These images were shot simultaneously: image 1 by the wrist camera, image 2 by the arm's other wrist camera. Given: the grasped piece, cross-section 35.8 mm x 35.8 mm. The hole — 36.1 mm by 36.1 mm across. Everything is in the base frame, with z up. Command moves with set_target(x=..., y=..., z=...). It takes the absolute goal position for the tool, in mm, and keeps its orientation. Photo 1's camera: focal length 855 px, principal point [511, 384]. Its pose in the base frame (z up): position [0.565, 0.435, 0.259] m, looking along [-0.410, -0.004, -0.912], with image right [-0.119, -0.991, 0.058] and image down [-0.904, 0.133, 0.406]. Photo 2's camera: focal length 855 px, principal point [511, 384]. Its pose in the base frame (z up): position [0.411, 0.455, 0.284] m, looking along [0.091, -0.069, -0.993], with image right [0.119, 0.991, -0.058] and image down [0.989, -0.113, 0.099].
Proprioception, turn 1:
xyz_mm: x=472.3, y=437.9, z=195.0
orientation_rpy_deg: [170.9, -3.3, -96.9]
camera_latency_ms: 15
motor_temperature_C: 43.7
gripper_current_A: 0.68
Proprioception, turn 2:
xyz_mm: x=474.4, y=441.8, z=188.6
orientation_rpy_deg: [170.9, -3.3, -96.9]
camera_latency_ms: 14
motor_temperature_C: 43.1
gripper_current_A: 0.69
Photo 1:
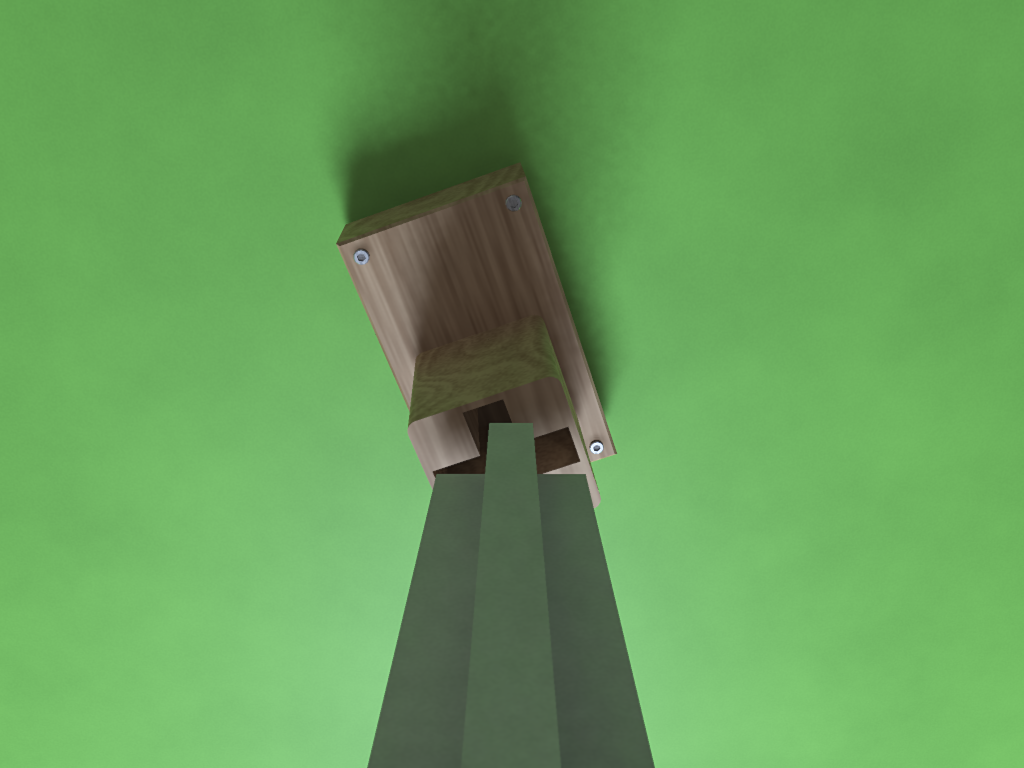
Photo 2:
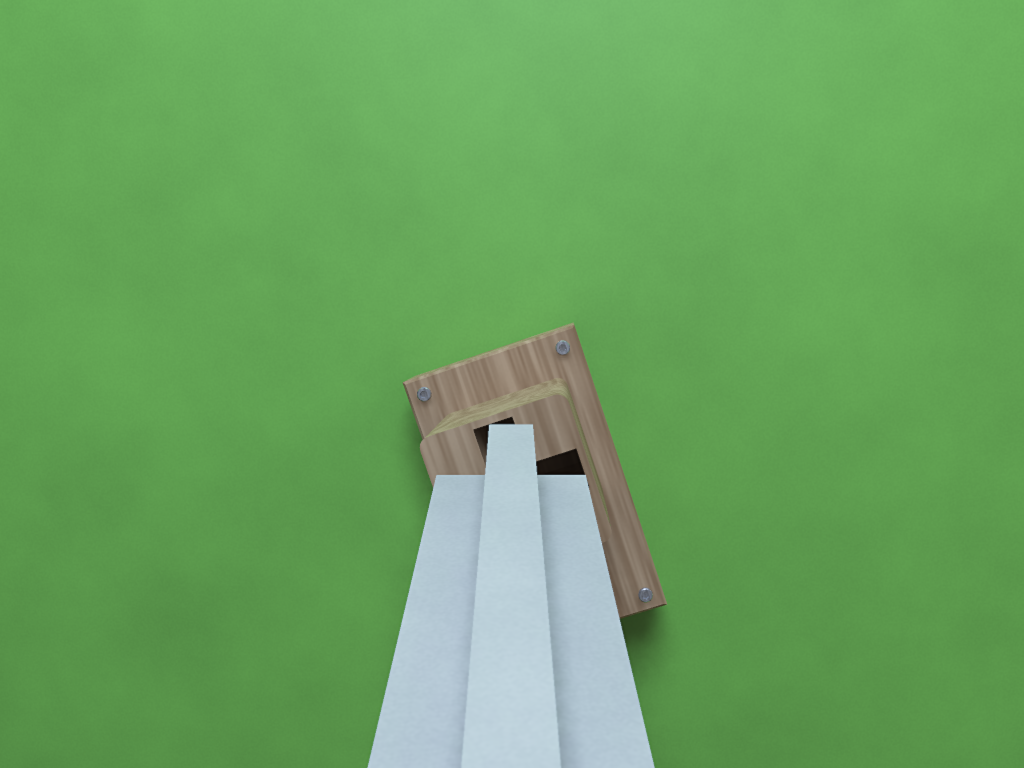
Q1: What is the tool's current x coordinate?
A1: 474.4

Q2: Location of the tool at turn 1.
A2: x=472.3, y=437.9, z=195.0

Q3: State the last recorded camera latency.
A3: 14 ms

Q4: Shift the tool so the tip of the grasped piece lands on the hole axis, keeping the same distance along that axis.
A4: set_target(x=475.7, y=442.1, z=188.6)
